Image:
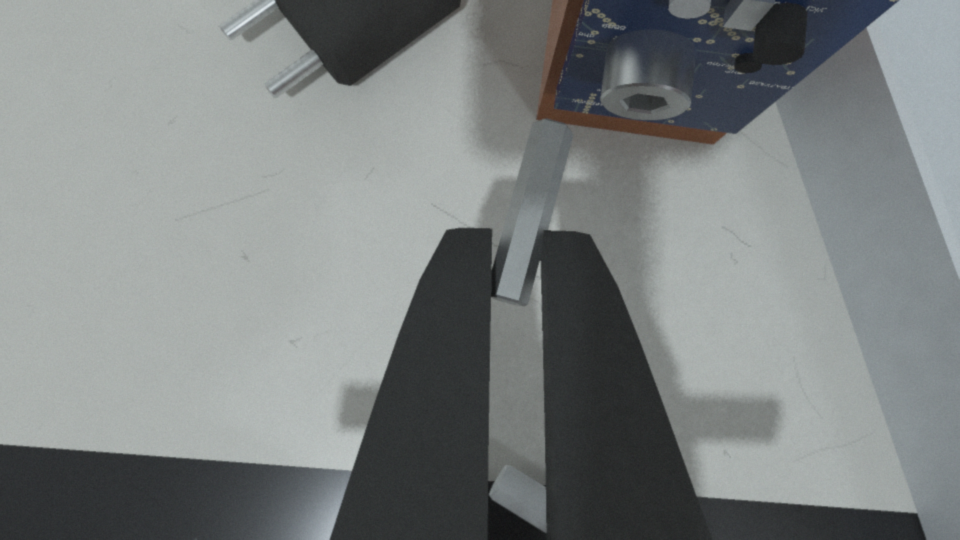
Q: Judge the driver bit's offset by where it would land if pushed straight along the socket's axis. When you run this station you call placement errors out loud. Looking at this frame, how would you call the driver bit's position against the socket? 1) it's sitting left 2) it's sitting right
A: 1
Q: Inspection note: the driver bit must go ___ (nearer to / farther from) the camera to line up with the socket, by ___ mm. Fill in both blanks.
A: Farther from, 5 mm
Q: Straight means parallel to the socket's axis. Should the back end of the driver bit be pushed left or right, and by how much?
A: Right, 7°
